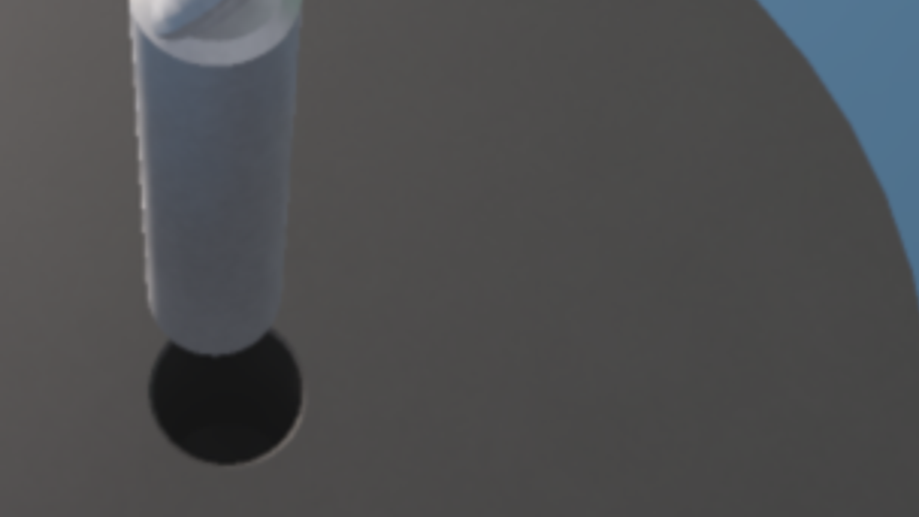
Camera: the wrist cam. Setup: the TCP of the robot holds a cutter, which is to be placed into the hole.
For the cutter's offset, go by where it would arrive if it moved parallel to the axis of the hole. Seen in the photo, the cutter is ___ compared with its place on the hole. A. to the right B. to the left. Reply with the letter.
B
